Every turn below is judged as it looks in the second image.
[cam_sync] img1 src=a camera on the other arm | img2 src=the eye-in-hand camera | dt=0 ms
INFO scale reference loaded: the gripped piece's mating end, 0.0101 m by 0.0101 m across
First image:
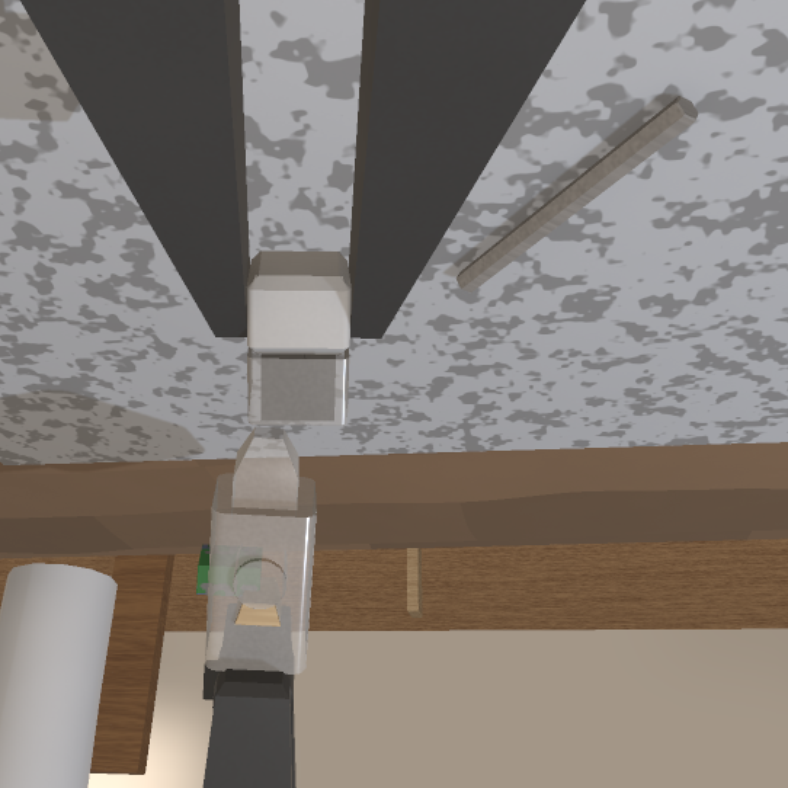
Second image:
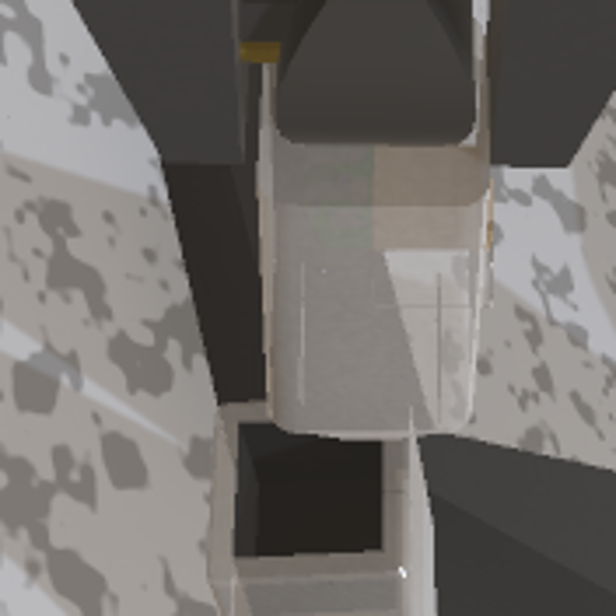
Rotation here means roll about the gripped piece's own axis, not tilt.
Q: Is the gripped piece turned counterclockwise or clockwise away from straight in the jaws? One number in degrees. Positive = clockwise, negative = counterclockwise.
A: 0.0
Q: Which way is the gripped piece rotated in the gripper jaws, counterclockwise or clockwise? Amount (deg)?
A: 0.0°
